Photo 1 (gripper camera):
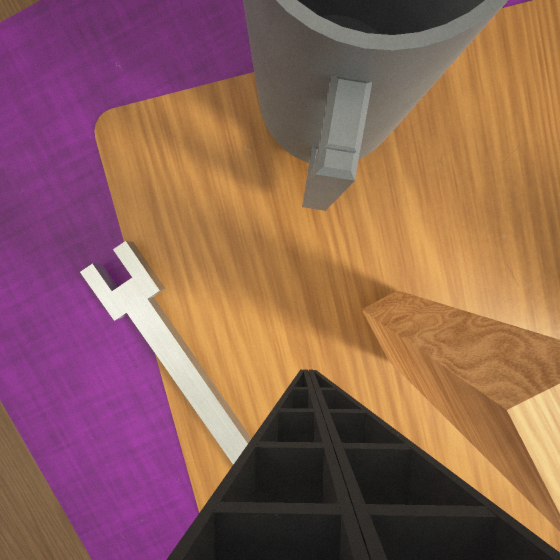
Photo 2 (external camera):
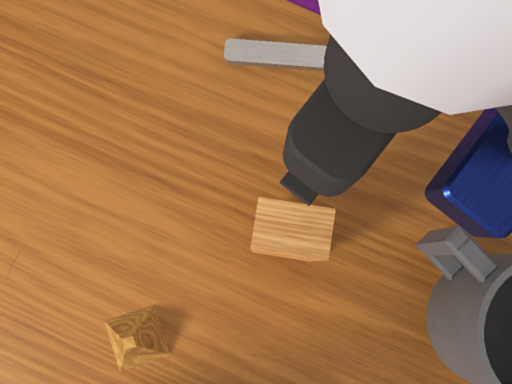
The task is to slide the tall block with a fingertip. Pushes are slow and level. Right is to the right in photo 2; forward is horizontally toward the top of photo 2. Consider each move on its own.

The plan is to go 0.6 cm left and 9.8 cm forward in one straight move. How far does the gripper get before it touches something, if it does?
All the way

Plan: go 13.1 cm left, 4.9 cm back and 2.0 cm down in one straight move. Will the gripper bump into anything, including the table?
Yes

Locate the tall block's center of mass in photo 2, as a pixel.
(287, 233)

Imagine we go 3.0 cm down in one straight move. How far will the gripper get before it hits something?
All the way

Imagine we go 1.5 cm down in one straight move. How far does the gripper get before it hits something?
All the way
